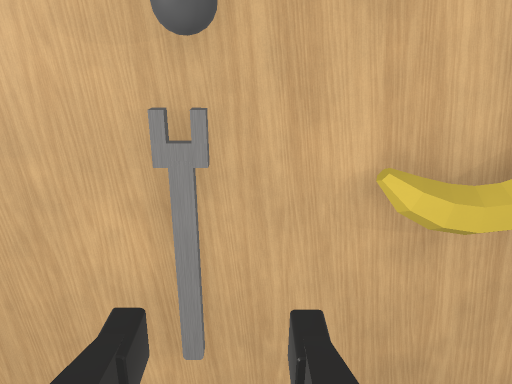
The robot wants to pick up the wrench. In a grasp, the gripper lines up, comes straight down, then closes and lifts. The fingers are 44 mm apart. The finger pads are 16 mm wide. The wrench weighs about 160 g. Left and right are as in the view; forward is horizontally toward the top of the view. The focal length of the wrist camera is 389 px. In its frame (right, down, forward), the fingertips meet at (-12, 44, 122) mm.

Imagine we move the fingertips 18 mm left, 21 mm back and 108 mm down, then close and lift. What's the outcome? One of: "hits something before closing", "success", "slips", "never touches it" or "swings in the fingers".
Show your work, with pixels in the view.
Open fingertips: (168, 236) and (243, 237)
Their height above the table: 5 mm
Way in: clear.
The fingers overlap it by 4 mm from their tips.
Width at the pads: 13 mm
Once gripped, the pads press on it head-on.
Weight: about 160 g
Center of mass: (186, 235), 1 mm horizontally from the middle of where it's gripped
The pads can hold that.
Answer: success

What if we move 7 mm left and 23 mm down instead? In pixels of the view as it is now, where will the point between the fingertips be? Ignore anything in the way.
(204, 290)

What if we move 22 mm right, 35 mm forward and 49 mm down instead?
(280, 178)

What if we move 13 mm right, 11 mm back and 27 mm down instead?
(259, 309)

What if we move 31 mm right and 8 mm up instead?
(320, 351)
